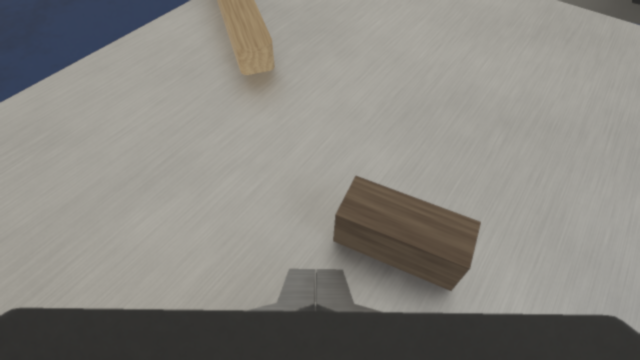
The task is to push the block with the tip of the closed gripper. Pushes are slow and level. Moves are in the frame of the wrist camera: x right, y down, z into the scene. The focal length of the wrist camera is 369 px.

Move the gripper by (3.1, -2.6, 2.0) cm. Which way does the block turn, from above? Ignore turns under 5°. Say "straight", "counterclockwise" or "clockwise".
clockwise

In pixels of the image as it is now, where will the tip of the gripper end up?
(392, 209)

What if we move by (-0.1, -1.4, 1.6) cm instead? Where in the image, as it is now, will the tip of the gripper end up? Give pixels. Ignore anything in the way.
(313, 241)

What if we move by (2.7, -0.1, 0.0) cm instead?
(390, 284)

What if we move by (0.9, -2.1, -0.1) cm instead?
(342, 228)

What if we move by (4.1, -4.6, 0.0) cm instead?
(430, 156)
